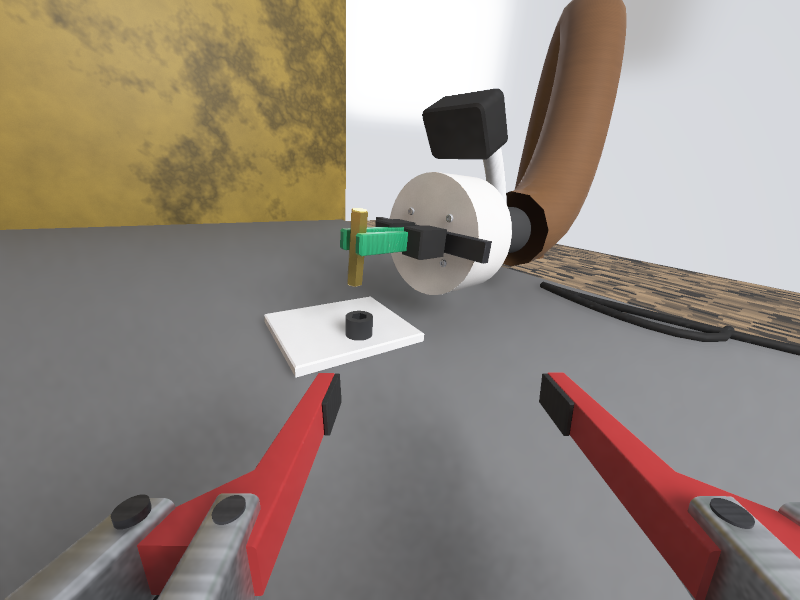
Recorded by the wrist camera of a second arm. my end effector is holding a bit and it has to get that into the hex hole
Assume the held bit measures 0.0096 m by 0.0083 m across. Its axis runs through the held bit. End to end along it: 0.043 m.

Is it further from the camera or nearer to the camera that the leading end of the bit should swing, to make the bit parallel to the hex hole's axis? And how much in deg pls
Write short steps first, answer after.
If it were straight, the bit would be seen about 71° from end-on
It's seen about 65° from end-on
Its upper end leans 71 - 65 = 6° nearer to the camera, so its leading end points further from the camera
Answer: 6 deg nearer
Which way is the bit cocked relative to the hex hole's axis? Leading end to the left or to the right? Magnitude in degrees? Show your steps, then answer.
Leading end at (354, 283)
30 mm back along its center line: (358, 234)
If it were straight, that would be at (355, 232)
The difference has a component of 3.0 px to the right
At about 1.83 px/mm, that's 3.0 / 1.83 = 1.6 mm
Its upper end leans asin(1.6 / 30) = 3° that way, so its leading end points to the left
Answer: 3 deg left
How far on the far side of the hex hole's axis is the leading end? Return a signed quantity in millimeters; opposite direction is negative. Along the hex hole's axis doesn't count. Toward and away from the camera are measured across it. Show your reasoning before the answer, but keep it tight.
Leading end at (354, 283), hex hole at (359, 316)
Gap along the axis ≈ 21.8 mm
Pushed straight in, it lands at (353, 317)
Its miss has a component of 1.1 px nearer to the camera
Scale that way ≈ 0.69 px/mm
Offset = 1.1 / 0.69 = 1.6 mm
Answer: -1.6
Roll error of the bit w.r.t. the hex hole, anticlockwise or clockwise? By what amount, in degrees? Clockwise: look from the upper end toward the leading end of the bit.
Unclear from this view: probably between 8 deg clockwise and 21 deg anticlockwise. A closer look or another angle would help.
